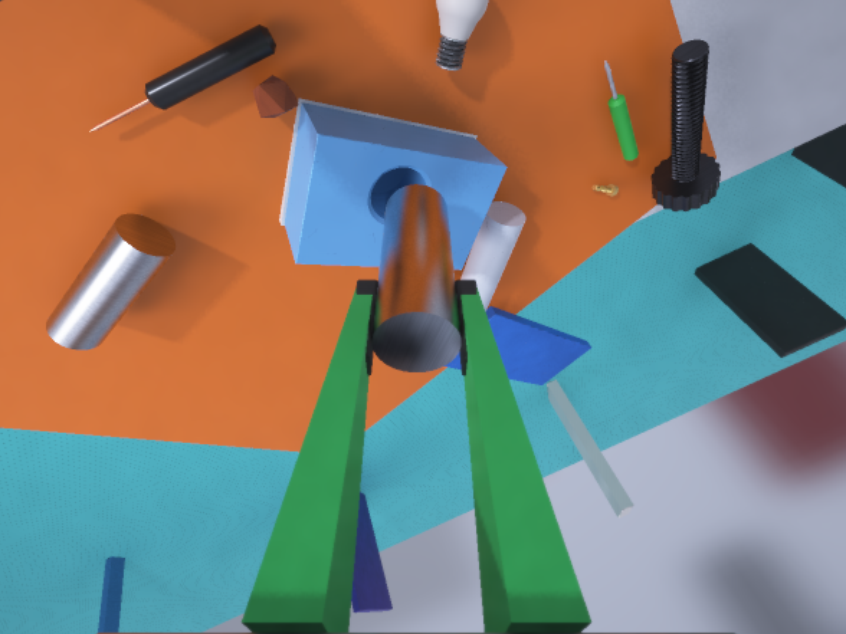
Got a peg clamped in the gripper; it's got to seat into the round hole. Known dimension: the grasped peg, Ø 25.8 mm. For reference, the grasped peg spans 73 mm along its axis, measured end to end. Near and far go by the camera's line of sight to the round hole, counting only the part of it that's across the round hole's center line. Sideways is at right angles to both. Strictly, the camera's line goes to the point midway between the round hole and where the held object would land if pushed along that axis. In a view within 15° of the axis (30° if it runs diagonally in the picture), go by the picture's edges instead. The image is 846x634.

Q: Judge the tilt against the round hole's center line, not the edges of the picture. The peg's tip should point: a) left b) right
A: a
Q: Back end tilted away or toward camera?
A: toward
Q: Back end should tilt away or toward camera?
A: away
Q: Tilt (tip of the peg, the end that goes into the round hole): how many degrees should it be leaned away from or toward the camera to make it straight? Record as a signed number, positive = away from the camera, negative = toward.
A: -12°
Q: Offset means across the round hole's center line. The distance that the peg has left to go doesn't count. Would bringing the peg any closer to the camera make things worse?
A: Yes
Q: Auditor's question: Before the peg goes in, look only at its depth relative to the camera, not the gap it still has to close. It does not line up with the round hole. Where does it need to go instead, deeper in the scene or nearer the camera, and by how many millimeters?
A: Deeper in the scene, 3.6 mm
